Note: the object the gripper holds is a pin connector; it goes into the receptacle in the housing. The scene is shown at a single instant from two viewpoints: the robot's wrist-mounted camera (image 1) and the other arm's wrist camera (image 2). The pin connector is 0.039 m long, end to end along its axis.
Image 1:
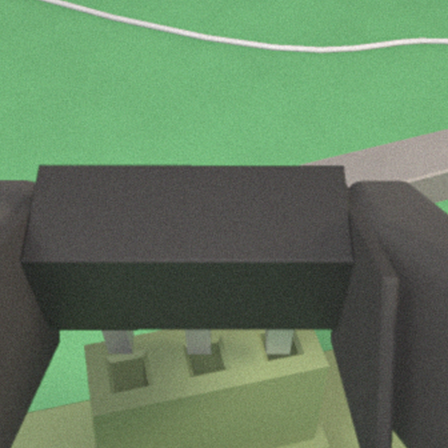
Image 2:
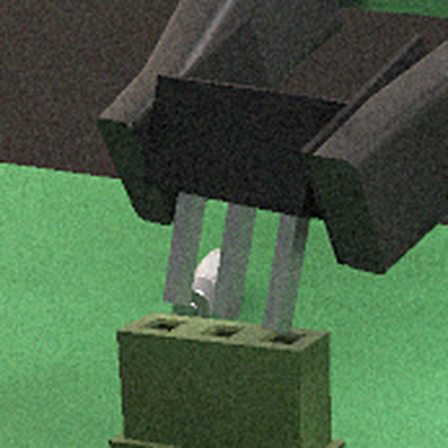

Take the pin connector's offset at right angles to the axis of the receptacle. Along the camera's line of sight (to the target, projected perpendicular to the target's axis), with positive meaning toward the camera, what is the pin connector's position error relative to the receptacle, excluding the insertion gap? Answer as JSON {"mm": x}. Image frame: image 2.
{"mm": 0.9}
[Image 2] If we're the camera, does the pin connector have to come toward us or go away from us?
away from us
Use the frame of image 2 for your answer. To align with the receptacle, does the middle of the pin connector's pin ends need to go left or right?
Left
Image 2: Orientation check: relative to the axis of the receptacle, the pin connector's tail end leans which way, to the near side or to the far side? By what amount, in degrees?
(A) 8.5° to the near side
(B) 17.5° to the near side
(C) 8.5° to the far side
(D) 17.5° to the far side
C
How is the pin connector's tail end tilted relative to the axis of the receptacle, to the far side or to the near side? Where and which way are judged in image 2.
Far side
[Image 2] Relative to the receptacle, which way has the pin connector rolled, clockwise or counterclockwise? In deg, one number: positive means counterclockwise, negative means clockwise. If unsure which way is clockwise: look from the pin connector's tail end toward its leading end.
-14.5
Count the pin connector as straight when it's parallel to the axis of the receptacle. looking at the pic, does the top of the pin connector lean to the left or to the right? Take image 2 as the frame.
right
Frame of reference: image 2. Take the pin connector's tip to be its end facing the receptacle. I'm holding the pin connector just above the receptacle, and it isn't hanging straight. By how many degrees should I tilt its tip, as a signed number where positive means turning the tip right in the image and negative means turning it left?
11.4°
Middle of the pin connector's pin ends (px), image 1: (199, 342)
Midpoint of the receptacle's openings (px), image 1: (206, 355)
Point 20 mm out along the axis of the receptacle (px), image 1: (210, 269)
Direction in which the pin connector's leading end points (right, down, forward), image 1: [-0.01, 0.65, 0.76]
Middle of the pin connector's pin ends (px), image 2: (224, 316)
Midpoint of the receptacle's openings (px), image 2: (221, 330)
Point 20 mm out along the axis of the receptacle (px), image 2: (217, 218)
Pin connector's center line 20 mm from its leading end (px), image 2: (243, 201)
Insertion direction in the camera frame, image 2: [0.05, 0.91, 0.42]
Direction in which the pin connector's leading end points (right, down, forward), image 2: [-0.15, 0.95, 0.28]
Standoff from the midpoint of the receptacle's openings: 2.9 mm
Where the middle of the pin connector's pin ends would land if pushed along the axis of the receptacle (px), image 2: (225, 332)
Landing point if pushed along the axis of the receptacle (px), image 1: (199, 354)
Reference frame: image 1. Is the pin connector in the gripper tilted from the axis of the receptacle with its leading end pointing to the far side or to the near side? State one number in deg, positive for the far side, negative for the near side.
14.0
